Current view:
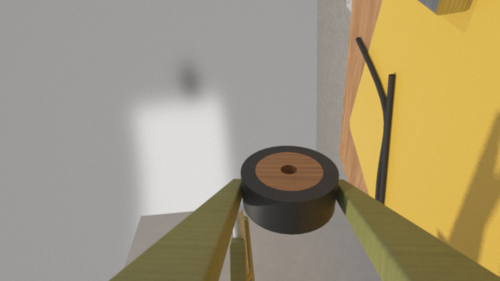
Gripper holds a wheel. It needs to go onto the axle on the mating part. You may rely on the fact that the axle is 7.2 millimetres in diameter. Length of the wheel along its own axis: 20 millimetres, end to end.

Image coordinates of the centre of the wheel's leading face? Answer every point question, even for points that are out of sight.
[287, 200]
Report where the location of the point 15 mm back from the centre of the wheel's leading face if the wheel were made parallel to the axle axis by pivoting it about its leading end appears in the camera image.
[288, 179]
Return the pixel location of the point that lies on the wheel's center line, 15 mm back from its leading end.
[288, 177]
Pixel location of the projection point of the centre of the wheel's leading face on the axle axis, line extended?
[235, 197]
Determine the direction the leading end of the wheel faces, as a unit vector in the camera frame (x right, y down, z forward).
[0.04, 0.88, 0.48]
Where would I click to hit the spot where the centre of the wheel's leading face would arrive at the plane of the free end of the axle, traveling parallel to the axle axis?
[287, 210]
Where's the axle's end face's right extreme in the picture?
[242, 207]
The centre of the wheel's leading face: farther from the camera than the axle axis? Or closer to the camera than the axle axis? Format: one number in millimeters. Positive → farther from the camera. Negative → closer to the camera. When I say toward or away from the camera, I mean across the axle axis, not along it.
-3.3
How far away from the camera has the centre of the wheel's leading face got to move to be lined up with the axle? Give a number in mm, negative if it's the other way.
3.3
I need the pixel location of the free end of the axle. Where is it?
[236, 207]
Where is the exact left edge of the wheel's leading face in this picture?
[242, 201]
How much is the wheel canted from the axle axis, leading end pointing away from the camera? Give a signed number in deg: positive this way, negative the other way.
-6
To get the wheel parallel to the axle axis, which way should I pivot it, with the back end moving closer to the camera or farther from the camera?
closer
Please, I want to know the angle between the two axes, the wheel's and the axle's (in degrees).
6°
